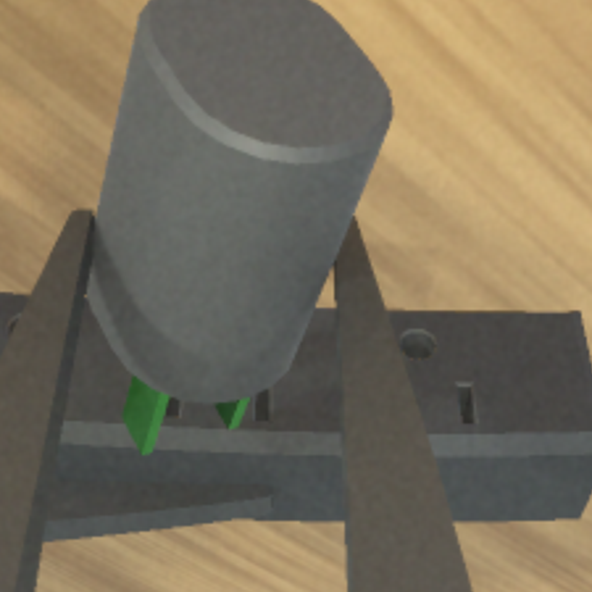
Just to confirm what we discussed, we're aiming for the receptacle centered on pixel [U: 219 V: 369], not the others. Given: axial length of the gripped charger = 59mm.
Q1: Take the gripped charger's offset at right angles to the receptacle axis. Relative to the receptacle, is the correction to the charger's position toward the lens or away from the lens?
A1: Away from the lens

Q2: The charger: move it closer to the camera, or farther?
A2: Farther

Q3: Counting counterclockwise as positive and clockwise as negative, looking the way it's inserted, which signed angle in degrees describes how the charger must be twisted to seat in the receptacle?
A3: -29°

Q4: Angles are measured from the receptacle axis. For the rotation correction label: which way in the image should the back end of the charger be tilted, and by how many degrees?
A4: Left, 11°

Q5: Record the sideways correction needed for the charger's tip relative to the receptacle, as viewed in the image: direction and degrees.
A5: Right, 11°

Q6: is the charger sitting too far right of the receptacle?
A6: no

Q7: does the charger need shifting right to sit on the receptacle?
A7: yes
